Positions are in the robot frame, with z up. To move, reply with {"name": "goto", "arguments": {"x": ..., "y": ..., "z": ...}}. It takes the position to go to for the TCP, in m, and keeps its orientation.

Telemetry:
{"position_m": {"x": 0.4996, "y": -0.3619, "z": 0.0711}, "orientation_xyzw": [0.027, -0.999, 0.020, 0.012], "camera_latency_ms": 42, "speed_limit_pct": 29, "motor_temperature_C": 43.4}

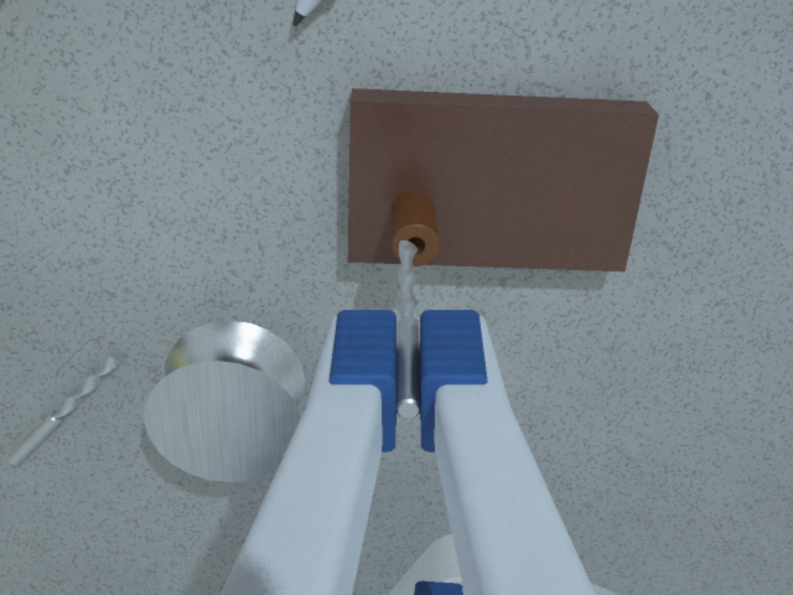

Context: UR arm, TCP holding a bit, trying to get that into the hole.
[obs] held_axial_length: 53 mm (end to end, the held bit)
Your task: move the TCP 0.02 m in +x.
{"name": "goto", "arguments": {"x": 0.5196, "y": -0.3619, "z": 0.0711}}
